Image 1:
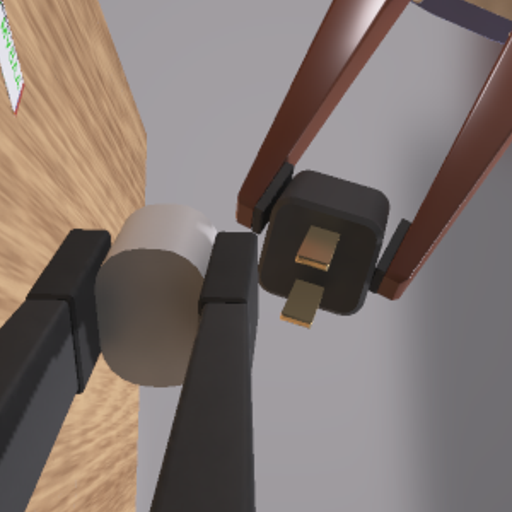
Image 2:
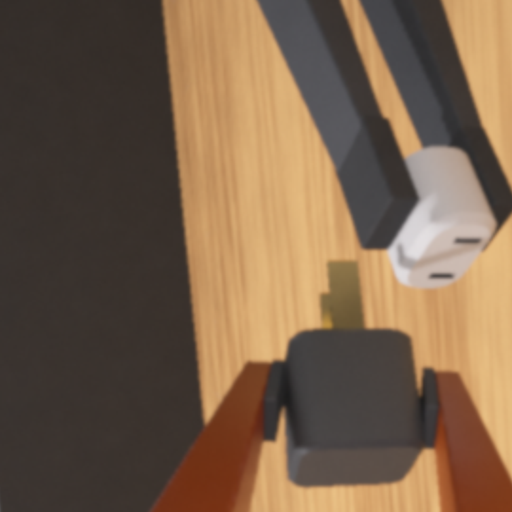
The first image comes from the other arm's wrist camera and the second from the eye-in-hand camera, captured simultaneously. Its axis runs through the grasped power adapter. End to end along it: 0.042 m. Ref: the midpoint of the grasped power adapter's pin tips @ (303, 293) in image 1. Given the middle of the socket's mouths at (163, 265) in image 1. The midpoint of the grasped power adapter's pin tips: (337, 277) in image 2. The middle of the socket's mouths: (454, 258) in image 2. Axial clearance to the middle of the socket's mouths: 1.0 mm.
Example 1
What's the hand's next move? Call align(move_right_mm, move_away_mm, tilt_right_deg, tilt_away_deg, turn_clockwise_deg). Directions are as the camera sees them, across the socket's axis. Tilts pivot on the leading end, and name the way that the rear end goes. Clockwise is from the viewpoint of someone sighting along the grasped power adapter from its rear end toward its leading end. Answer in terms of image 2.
align(24.9, 10.4, 10, 1, 13)
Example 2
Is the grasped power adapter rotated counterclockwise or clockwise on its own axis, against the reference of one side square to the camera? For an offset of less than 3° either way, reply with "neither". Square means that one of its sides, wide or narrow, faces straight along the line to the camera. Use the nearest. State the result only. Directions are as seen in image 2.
clockwise
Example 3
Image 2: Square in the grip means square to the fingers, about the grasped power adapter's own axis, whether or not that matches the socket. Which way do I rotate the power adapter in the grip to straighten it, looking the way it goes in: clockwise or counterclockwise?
counterclockwise
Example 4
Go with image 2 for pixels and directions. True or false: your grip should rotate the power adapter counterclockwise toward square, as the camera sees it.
True
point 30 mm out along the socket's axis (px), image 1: (186, 203)
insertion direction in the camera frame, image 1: [-0.03, 0.39, -0.92]
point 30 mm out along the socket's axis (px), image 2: (500, 376)
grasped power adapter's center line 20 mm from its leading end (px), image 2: (345, 363)
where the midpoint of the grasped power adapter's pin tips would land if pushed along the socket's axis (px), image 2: (336, 274)
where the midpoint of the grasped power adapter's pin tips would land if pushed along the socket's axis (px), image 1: (303, 295)
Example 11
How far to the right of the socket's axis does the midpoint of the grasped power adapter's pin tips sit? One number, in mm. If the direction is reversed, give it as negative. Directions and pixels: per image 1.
+27
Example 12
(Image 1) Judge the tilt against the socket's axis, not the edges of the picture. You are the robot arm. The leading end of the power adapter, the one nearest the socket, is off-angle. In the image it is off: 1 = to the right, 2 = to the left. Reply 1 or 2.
2
